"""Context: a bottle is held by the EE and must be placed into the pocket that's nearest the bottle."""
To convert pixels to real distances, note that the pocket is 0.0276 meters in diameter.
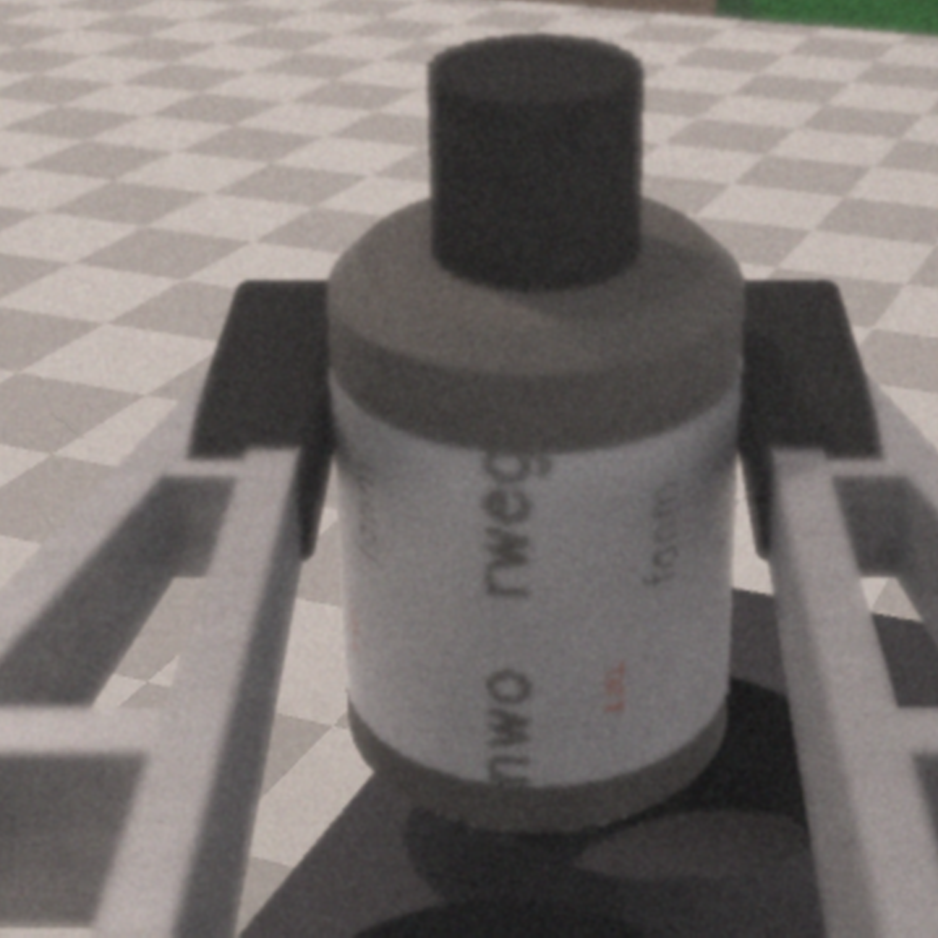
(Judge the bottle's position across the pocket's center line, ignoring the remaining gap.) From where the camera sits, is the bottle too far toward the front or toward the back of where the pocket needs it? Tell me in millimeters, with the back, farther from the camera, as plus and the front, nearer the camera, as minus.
-4 mm
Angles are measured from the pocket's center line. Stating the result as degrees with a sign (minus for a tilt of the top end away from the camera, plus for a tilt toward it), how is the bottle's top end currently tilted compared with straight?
+6°
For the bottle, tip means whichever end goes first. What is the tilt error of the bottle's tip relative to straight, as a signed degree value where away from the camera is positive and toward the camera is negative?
+6°
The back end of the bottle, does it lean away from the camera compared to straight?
No
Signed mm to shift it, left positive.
-9 mm
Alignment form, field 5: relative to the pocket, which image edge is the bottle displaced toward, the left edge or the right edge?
Left edge
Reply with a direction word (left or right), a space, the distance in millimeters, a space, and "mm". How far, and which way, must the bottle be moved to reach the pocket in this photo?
right 9 mm
